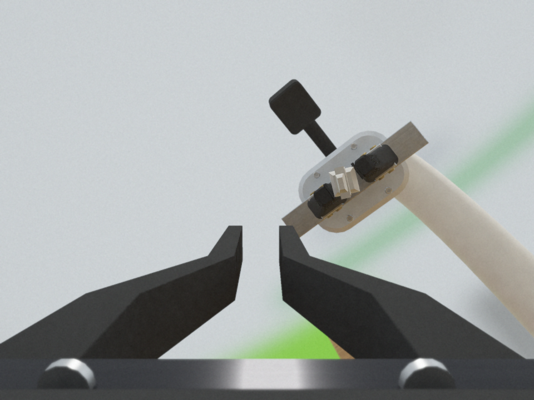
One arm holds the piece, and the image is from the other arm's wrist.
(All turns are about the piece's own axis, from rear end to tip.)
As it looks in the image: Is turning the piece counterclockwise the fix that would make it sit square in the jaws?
Yes
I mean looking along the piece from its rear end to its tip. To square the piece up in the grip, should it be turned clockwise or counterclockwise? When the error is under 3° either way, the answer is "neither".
Clockwise
